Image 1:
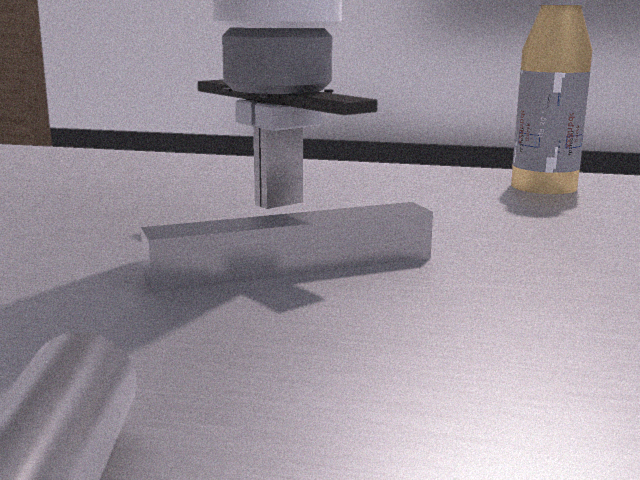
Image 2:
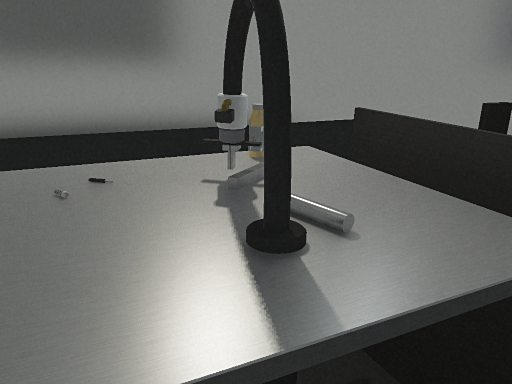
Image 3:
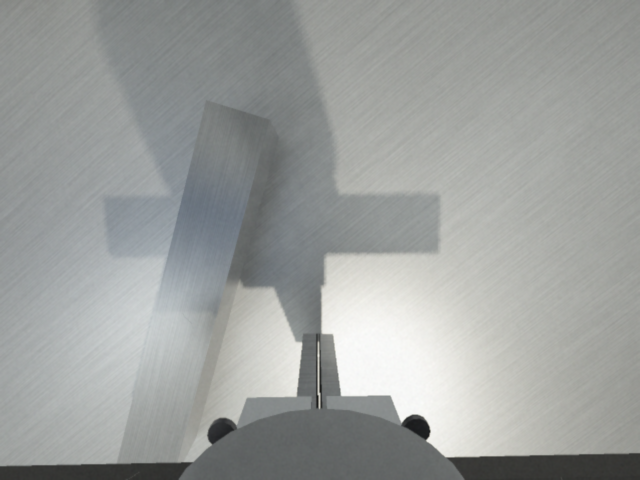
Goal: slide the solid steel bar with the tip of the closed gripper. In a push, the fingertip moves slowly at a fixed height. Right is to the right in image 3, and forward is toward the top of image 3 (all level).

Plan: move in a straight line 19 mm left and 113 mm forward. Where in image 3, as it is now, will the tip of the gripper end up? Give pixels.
[263, 49]

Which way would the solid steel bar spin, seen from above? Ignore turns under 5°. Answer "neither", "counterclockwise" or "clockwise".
neither
